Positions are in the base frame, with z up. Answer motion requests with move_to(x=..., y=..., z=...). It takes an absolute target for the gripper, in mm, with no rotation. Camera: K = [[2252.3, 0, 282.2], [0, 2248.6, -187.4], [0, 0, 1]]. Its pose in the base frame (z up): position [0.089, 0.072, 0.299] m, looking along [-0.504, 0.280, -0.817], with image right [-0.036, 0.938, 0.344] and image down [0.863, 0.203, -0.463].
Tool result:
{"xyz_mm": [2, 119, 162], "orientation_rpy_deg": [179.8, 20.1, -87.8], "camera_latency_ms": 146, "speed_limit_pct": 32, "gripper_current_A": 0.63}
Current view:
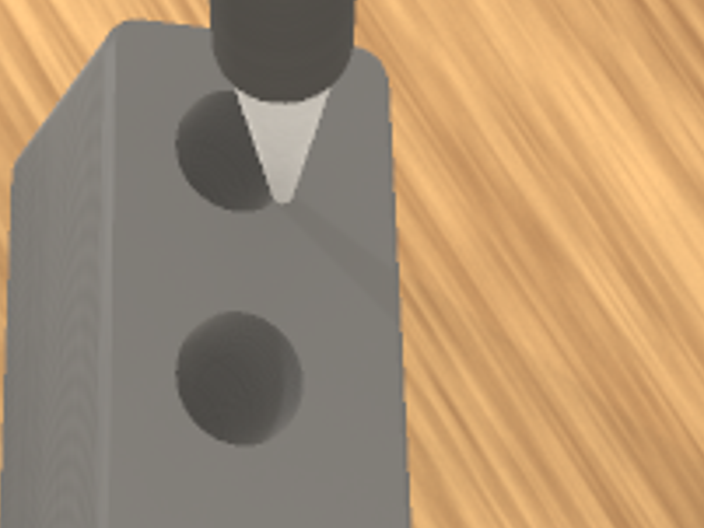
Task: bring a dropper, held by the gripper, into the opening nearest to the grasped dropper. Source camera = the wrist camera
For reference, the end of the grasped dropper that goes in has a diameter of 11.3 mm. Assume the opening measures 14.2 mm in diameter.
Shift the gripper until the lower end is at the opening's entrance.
move_to(x=-3, y=114, z=161)

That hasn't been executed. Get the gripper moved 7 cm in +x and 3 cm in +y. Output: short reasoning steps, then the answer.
Now at [2, 119, 162]
Move by [70, 30, 0]
x: 2 + 70 = 72
y: 119 + 30 = 149
z: 162 + 0 = 162
Answer: move_to(x=72, y=149, z=162)
